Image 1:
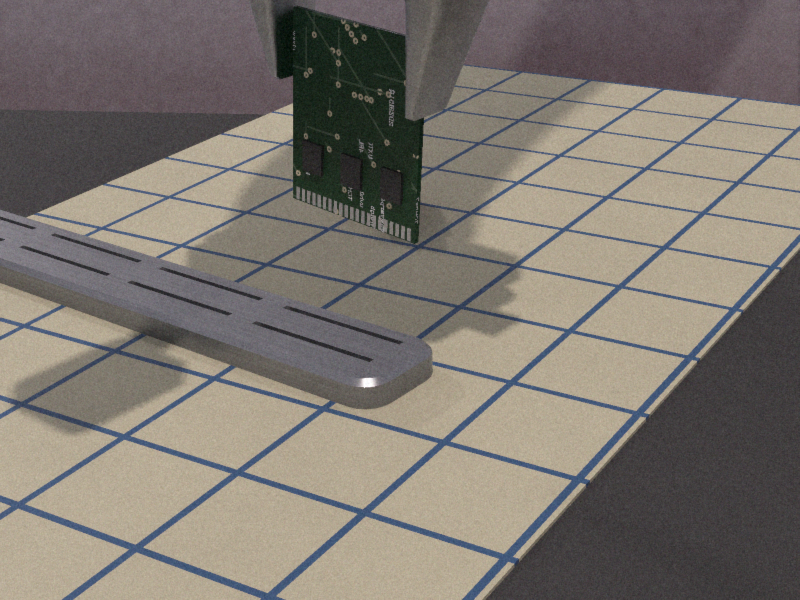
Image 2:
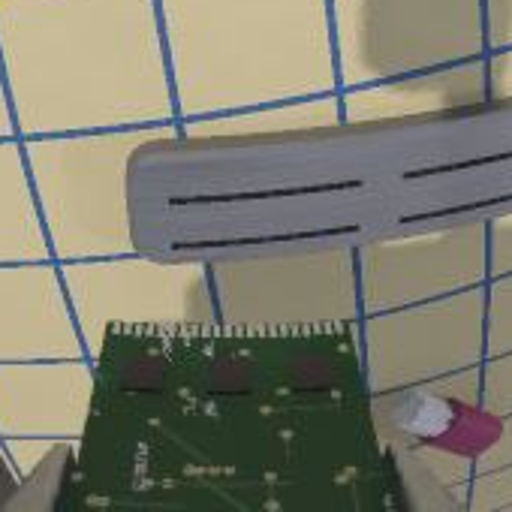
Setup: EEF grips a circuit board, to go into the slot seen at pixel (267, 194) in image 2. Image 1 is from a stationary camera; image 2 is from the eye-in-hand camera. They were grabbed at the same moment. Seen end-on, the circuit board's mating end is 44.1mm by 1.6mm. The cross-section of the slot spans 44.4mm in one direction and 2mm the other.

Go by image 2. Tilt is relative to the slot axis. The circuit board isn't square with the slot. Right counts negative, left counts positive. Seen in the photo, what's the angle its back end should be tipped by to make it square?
-5°
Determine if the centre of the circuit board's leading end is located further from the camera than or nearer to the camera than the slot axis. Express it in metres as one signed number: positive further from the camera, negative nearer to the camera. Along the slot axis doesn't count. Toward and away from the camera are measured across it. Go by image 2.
0.0048
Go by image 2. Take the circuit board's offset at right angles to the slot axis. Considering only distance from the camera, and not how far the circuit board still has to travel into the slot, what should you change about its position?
Move it closer to the camera
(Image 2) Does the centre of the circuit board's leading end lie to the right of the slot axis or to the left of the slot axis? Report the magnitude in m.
0.0133 m left
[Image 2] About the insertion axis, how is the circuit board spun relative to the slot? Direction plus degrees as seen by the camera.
CW 2°
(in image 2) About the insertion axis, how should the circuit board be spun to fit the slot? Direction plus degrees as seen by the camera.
CCW 2°
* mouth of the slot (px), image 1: (310, 340)
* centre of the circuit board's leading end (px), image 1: (353, 219)
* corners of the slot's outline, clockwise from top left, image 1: (251, 323), (256, 321), (374, 359), (369, 362)
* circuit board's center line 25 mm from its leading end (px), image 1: (355, 132)
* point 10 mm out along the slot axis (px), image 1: (308, 308)
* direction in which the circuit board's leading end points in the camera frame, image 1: [-0.03, 0.89, 0.45]
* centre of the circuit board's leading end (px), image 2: (227, 326)
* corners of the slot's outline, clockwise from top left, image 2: (168, 197), (362, 179), (362, 186), (168, 204)
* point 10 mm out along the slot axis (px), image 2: (273, 217)
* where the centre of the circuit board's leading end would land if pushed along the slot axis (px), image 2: (212, 221)
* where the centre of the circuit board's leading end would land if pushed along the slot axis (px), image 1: (359, 343)
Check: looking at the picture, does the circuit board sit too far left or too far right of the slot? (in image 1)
Too far right
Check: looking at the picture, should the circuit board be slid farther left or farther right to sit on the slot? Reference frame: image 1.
Farther left
